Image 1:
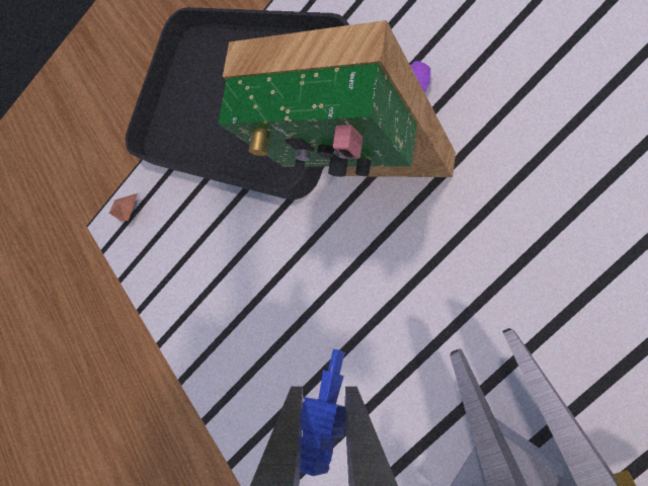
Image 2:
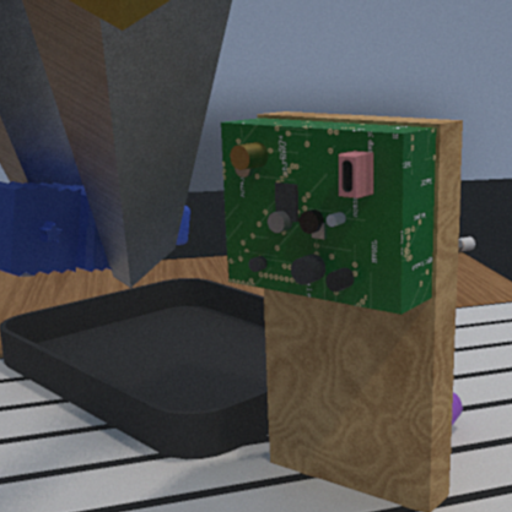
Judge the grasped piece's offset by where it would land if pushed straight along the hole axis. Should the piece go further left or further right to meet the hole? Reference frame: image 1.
left
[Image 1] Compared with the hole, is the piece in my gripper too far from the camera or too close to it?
It's too close to the camera.
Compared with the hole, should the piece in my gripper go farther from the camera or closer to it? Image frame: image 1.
It should go farther from the camera.
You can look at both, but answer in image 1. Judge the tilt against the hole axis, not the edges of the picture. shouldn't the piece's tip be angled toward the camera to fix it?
yes
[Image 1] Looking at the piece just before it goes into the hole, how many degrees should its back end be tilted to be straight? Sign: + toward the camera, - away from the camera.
-8°
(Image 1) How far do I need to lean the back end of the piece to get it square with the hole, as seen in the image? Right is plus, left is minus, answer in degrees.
5°
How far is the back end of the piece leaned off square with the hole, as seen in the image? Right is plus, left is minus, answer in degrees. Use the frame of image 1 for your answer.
-5°
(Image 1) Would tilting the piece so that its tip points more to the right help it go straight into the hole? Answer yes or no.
no
